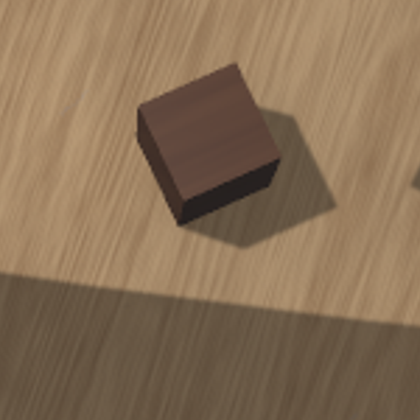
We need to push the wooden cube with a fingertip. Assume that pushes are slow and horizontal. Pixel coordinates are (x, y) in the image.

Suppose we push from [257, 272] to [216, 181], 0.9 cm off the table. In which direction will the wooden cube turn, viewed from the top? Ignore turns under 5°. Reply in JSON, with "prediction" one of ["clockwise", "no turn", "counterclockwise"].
{"prediction": "no turn"}
